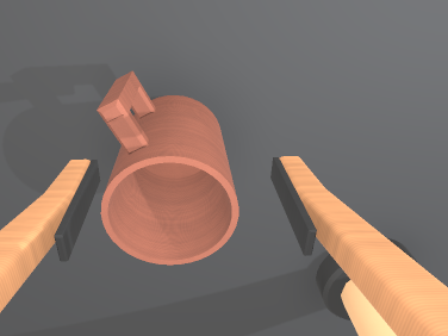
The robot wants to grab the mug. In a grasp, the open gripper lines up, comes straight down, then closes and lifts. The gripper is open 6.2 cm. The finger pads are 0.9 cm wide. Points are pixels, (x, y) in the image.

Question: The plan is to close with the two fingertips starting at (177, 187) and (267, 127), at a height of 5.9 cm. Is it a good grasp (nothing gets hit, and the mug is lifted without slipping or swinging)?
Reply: Yes.
